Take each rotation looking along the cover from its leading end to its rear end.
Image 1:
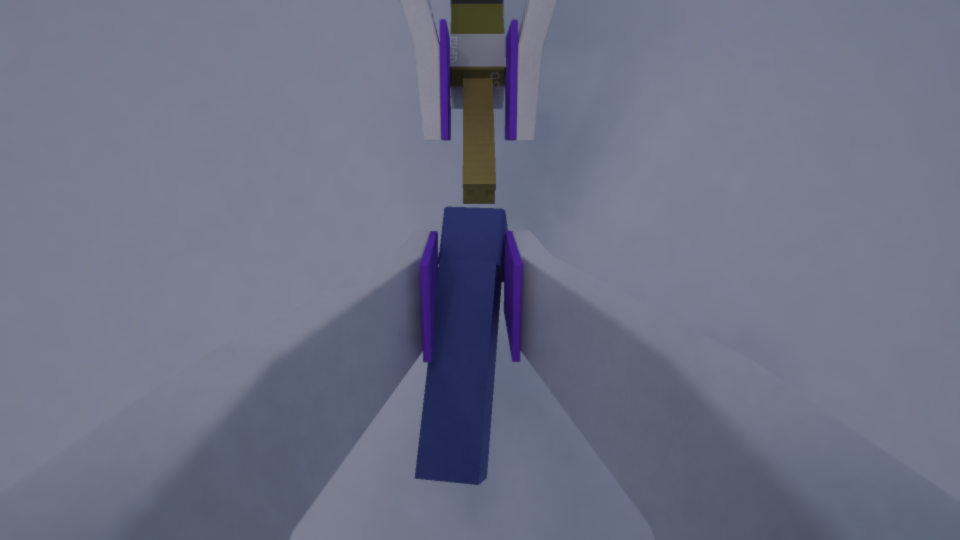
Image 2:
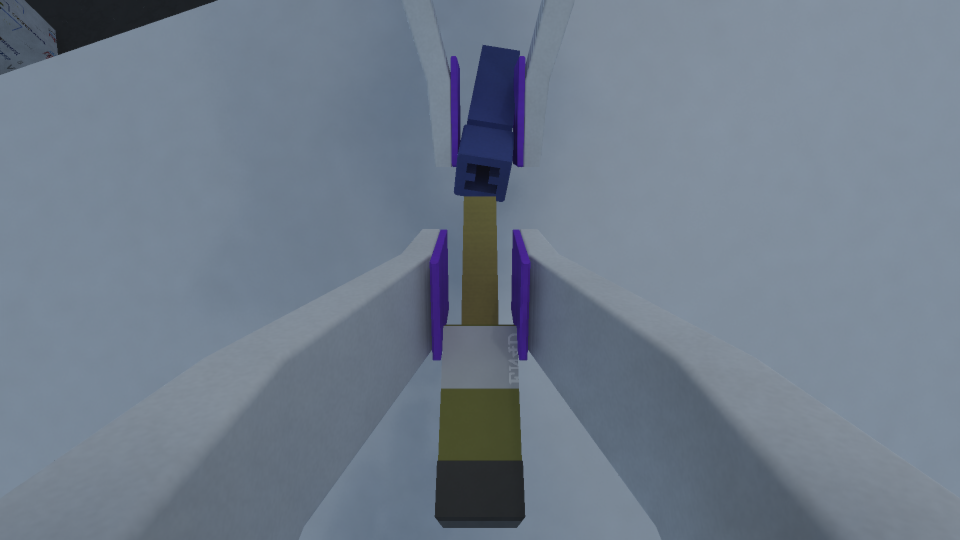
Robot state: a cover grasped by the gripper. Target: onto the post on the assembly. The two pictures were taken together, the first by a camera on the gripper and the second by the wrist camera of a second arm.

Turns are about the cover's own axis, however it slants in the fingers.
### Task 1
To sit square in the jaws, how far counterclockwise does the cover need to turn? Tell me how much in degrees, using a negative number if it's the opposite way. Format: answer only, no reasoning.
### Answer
7

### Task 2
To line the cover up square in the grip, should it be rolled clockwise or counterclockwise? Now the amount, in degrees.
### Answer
counterclockwise, 7°
